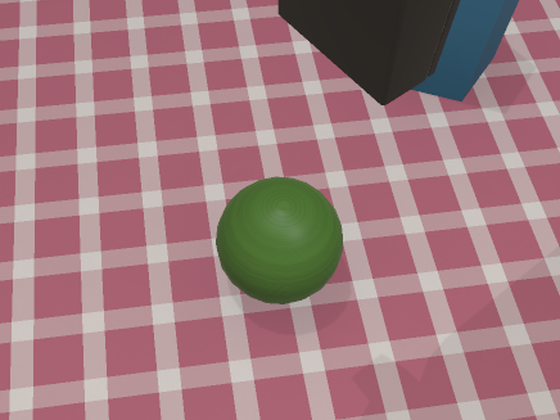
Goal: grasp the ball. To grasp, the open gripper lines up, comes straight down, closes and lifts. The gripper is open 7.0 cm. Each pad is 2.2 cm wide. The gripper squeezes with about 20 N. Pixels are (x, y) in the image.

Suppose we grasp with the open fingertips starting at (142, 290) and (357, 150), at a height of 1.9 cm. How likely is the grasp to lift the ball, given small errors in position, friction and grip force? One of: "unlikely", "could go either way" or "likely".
likely
